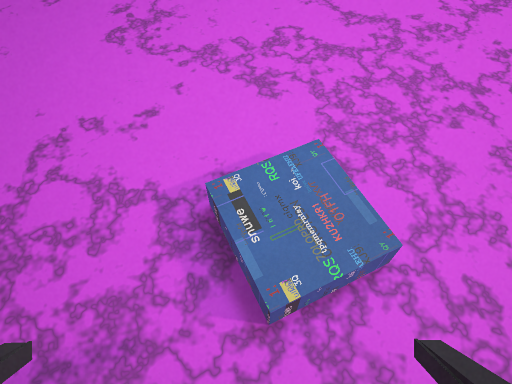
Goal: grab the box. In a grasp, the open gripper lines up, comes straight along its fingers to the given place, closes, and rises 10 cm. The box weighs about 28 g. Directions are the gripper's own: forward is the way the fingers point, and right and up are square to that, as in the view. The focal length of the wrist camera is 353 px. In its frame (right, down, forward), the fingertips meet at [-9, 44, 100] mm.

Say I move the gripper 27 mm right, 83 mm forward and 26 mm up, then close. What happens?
It's held firmly, and lifts cleanly.
